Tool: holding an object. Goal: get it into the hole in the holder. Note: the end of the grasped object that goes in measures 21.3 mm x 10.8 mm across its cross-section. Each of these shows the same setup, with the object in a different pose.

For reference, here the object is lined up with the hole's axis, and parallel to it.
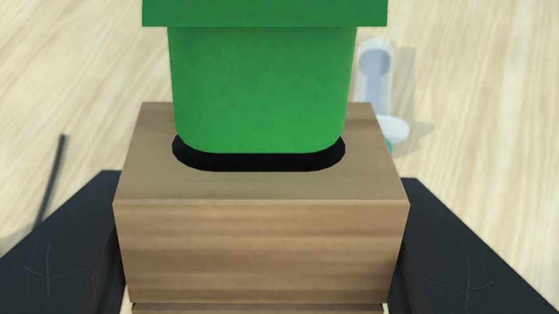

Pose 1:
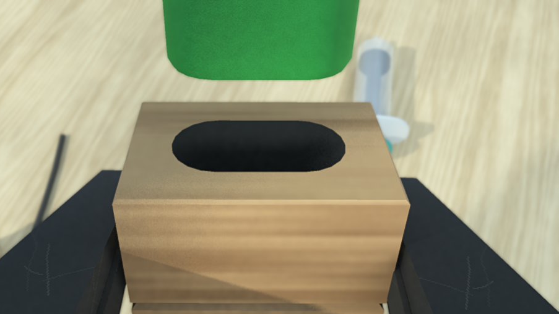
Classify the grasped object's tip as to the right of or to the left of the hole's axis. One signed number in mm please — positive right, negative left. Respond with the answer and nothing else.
-0.2
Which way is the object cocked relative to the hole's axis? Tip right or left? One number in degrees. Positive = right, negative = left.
0
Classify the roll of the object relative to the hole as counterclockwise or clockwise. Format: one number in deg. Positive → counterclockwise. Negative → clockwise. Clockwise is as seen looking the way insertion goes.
0
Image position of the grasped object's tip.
[258, 59]
